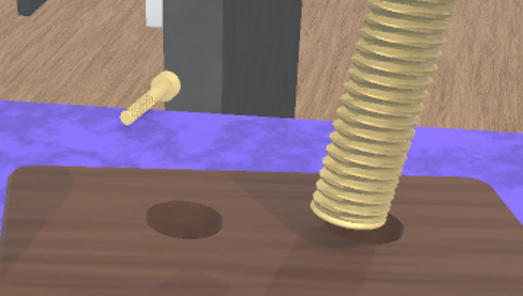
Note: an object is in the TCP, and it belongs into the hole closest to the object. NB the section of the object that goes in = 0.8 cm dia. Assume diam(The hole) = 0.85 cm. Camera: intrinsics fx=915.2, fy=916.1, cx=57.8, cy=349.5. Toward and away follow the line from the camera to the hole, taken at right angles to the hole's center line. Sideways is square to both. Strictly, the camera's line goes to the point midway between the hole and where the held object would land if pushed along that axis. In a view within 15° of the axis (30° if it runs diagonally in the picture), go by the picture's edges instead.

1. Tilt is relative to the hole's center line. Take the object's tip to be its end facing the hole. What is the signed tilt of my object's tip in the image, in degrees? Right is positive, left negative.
-3°

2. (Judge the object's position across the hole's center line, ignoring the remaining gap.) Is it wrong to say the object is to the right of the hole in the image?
Yes

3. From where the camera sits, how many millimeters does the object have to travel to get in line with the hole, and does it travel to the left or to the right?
2 mm, to the right

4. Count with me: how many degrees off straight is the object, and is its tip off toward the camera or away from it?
6 degrees, toward the camera.

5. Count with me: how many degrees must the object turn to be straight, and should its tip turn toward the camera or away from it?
6 degrees, away from the camera.

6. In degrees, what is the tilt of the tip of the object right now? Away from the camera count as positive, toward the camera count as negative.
-6°

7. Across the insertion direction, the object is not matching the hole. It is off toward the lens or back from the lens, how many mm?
Toward the lens, 4 mm.
